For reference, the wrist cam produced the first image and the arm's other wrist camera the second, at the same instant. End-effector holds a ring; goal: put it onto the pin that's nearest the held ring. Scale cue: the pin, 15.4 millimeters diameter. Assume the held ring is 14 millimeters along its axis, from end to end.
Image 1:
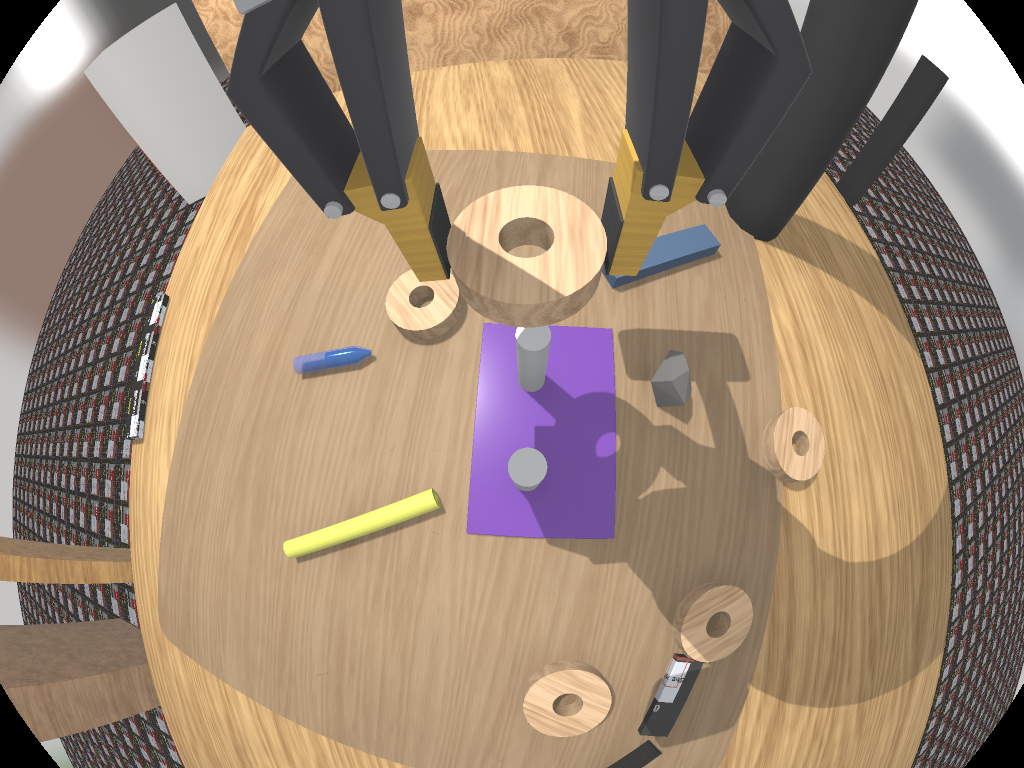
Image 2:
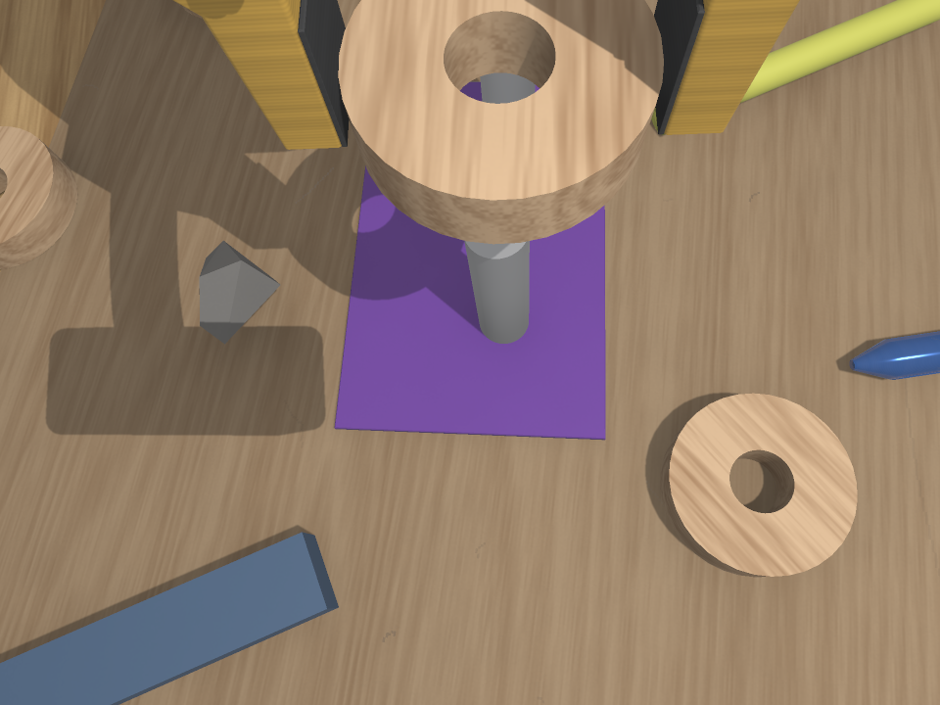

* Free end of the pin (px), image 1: (533, 334)
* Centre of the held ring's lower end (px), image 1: (527, 263)
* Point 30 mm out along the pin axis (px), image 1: (534, 298)
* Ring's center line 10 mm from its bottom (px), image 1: (526, 244)
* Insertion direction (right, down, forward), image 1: [0.03, 0.32, 0.95]
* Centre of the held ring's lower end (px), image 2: (499, 114)
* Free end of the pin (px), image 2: (496, 228)
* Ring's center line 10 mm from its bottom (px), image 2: (499, 73)
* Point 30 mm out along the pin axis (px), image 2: (489, 152)
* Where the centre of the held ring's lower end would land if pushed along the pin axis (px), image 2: (507, 242)
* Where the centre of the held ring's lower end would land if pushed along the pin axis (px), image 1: (527, 327)
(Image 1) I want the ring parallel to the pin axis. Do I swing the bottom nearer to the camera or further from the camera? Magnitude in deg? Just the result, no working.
1° further
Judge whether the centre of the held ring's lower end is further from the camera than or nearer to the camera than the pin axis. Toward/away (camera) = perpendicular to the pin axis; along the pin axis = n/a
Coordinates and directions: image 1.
Further
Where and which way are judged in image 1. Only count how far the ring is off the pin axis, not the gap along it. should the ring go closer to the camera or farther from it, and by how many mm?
closer to the camera, 3.4 mm
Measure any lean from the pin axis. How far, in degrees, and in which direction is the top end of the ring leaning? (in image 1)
2° to the left
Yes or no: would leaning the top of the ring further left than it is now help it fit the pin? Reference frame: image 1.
no
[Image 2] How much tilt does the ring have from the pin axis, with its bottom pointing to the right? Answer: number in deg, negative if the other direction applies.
-2
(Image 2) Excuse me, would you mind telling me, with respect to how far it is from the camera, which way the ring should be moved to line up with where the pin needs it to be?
Farther from the camera
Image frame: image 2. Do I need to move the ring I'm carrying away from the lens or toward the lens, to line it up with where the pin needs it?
I need to move it away from the lens.
